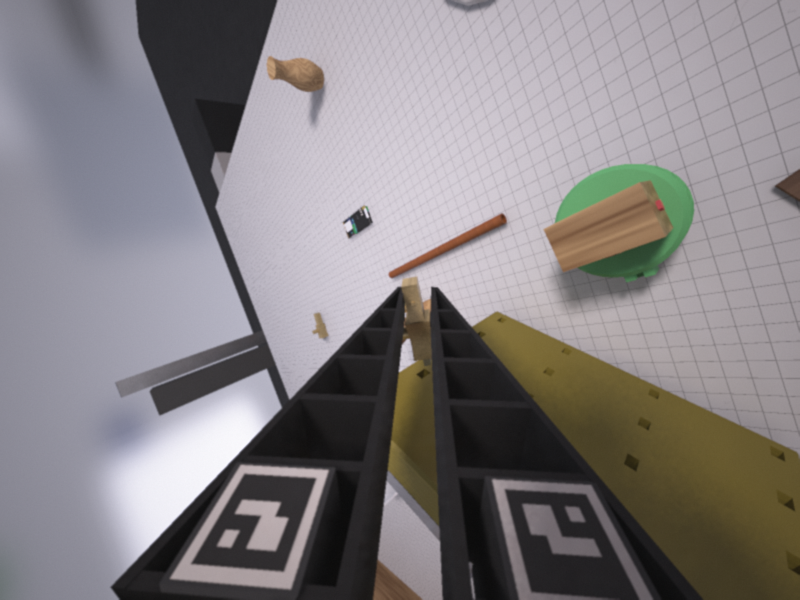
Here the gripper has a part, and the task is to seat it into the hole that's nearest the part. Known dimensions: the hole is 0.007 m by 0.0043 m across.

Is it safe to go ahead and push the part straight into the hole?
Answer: Not yet. Tilt the part's tail end 18 degrees right, pivoting on its tip. Turn it 42 degrees clockwise, as seen from its tail end. Shift the part 1 mm left and 1 mm away from the camera. Then guide it straight in.
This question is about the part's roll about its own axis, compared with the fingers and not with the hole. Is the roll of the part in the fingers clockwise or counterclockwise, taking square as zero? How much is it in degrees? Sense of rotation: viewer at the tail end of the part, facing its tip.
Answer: Hard to tell from this view: somewhere between 23 degrees clockwise and 7 degrees counterclockwise. A closer look or another angle would help.
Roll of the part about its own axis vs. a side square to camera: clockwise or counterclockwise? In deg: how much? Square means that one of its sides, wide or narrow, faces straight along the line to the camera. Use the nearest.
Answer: Unclear from this view: somewhere between 21 degrees clockwise and 8 degrees counterclockwise. A closer look or another angle would help.
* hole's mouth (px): [423, 373]
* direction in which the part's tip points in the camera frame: [0.22, 0.89, 0.40]
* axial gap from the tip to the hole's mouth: 9 mm
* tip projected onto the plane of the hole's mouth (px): [425, 375]
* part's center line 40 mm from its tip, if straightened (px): [438, 293]
